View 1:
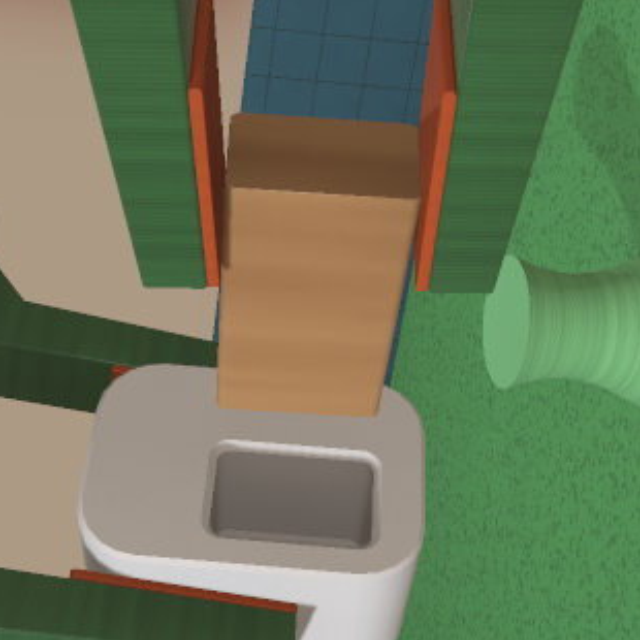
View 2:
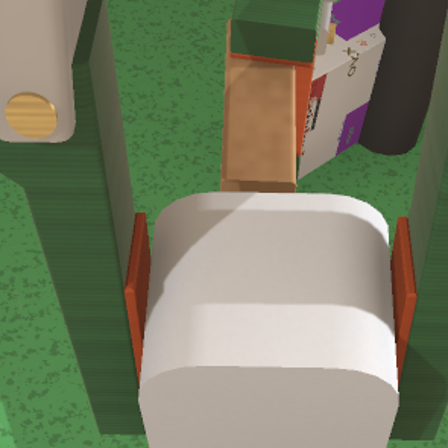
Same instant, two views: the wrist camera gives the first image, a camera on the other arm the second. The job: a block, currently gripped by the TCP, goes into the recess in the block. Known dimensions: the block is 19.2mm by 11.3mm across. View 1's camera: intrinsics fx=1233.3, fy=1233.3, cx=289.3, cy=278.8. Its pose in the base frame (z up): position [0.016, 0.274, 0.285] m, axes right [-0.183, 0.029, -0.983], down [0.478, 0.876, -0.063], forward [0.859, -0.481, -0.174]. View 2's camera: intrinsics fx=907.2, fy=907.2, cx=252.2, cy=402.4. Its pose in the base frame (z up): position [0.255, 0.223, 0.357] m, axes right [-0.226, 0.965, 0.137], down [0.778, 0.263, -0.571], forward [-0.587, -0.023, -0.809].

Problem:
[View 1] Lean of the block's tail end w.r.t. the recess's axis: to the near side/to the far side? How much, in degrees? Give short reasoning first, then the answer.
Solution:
Tip at (298, 375)
30 mm back along its center line: (319, 197)
If it were straight, that would be at (313, 198)
The difference has a component of 1.7 px to the far side
At about 6.82 px/mm, that's 1.7 / 6.82 = 0.2 mm
Its tail end leans asin(0.2 / 30) = 0° that way
=> 0°

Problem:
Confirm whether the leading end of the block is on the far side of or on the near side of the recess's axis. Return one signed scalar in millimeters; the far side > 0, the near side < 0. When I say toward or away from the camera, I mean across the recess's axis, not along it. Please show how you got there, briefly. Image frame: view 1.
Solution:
View 1: tip at (298, 375), recess at (293, 492)
View 2: tip at (255, 223), recess at (296, 313)
Let g be the gap along the axis, d the offset away from view 1's camera, and s the offset to the right in view 1
s ≈ -0.8 mm
In view 1 it looks 14.0 mm out along the axis: 0.53 g + 0.85 d = 14.0
In view 2 it looks 14.1 mm out along the axis: 0.83 g + 0.02 d - 0.56 s = 14.1
Solving: g = 16.3 mm, d = 6.3 mm
=> 6.3

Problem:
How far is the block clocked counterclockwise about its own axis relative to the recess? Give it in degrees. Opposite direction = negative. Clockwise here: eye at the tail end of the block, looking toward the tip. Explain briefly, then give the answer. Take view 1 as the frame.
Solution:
Across its tip, its midline runs from (218, 370) to (377, 380)
Matched to the recess, that would run from (218, 368) to (377, 383)
So it's rolled about 2° counterclockwise
=> 2

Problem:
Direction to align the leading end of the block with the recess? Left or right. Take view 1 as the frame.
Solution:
right
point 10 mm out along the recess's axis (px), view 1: (297, 448)
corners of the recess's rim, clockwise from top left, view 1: (218, 445), (374, 458), (372, 543), (207, 529)
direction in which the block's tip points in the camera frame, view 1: [-0.07, 0.67, 0.74]
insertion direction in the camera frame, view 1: [-0.05, 0.66, 0.75]
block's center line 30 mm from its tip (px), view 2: (258, 89)
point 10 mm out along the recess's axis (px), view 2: (296, 259)
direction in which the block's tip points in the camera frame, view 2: [-0.01, 0.87, -0.49]
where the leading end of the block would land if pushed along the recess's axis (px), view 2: (253, 310)
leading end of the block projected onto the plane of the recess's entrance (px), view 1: (291, 451)

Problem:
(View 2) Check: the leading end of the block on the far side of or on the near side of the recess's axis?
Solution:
near side

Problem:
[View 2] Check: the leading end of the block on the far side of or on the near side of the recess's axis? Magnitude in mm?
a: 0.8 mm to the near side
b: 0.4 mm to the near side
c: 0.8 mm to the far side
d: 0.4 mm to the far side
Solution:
a
